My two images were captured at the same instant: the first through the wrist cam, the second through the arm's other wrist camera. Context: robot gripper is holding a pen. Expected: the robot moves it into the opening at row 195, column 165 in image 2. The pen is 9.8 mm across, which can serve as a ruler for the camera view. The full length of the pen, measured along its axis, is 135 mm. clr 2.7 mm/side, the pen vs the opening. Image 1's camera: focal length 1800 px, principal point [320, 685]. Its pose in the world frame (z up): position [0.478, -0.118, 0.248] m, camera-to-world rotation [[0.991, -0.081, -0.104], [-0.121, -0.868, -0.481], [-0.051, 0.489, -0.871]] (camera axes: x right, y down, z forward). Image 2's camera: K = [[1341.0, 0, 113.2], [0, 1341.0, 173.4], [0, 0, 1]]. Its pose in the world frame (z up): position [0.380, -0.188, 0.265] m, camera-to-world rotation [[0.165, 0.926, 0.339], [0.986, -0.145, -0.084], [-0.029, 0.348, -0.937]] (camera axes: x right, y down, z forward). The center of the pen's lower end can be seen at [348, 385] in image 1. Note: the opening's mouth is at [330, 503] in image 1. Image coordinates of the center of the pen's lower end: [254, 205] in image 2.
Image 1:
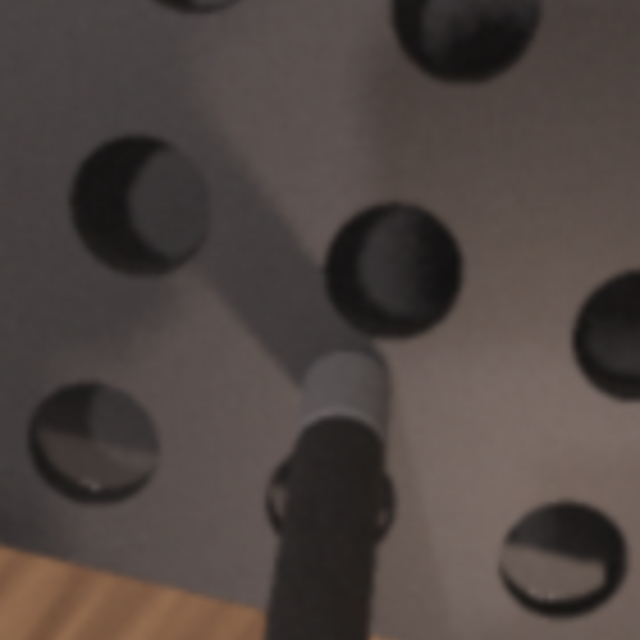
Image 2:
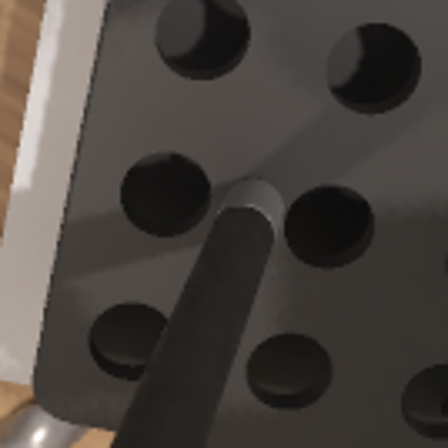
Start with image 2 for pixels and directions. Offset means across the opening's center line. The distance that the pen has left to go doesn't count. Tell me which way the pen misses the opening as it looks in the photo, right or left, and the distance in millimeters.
Right, 14 millimeters
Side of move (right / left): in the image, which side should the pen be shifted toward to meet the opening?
Left
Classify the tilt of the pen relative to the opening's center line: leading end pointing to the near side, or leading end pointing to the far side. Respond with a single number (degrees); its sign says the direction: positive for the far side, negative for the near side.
+3
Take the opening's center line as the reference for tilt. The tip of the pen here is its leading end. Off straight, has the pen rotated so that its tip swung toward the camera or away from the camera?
Away from the camera
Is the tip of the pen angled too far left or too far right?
Too far right
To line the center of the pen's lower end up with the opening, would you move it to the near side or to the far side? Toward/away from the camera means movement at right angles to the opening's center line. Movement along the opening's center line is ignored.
Near side
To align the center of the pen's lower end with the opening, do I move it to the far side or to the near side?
Near side
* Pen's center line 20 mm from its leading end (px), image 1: [335, 490]
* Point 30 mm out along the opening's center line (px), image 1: [317, 624]
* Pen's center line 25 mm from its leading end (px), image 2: [231, 263]
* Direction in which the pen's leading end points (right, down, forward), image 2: [0.23, -0.32, 0.92]
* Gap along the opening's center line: 1 mm
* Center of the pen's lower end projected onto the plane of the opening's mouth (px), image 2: [254, 203]
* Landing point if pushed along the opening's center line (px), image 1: [348, 382]
